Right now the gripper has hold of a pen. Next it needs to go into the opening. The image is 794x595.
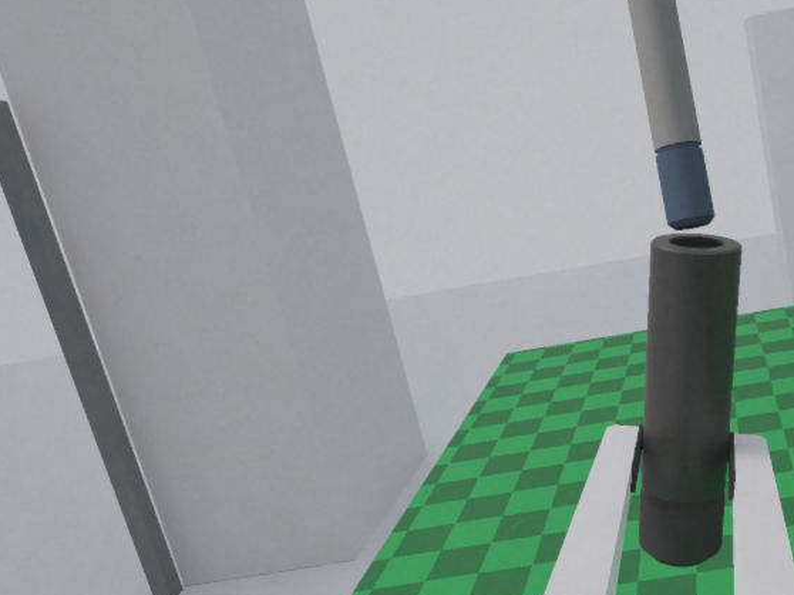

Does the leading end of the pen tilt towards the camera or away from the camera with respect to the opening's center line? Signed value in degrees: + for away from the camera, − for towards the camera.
-18
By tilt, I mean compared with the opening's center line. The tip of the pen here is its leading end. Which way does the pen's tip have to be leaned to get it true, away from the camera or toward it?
Away
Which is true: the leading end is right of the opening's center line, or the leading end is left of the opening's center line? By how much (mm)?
0.8 mm left
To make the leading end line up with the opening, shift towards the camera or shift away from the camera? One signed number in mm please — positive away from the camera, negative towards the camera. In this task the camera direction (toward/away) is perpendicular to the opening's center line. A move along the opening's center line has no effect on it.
-1.0
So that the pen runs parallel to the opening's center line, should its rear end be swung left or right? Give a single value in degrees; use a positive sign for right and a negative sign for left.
13
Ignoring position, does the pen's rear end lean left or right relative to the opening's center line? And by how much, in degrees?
13° left
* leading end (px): (692, 226)
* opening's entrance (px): (696, 241)
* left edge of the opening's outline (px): (669, 240)
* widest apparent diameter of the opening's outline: 53 px
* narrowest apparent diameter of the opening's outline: 11 px
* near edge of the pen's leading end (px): (690, 224)
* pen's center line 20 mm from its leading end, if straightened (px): (698, 102)
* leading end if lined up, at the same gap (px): (697, 227)
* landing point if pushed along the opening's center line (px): (691, 240)
